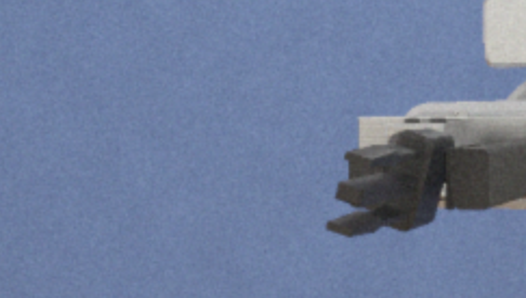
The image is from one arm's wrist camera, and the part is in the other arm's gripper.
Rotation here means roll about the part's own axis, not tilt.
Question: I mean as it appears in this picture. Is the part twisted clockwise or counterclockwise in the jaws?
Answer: Clockwise

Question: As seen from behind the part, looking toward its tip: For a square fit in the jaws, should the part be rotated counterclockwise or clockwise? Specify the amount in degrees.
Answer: Clockwise, 16 degrees

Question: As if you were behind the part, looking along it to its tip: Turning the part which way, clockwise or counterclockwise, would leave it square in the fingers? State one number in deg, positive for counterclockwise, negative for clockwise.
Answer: -16
